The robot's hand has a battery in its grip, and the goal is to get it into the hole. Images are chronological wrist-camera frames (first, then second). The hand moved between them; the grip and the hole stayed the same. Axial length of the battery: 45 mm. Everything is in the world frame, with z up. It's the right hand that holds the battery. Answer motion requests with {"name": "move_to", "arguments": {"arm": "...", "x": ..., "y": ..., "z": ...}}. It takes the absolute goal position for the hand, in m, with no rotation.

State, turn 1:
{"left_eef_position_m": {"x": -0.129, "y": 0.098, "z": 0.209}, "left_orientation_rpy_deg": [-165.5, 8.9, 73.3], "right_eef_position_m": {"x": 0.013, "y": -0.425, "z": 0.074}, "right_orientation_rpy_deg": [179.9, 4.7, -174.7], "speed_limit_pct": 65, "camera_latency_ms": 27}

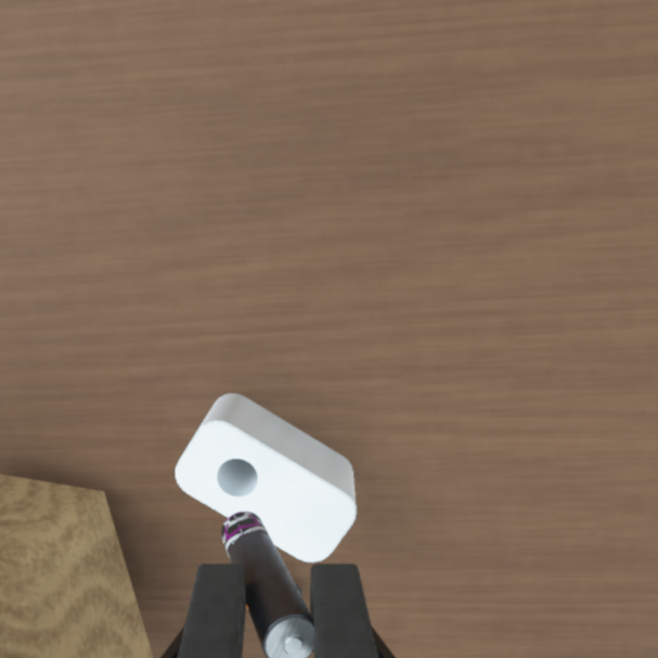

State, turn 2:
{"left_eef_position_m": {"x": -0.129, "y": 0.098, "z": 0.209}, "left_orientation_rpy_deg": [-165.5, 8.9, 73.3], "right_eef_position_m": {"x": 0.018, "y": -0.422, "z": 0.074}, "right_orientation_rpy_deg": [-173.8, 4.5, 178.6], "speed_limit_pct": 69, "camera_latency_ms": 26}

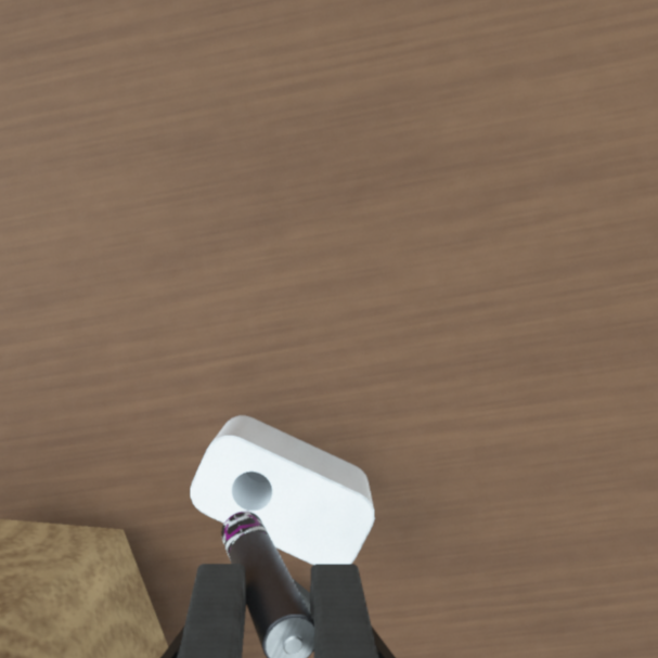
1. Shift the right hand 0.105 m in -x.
{"name": "move_to", "arguments": {"arm": "right", "x": -0.087, "y": -0.422, "z": 0.074}}
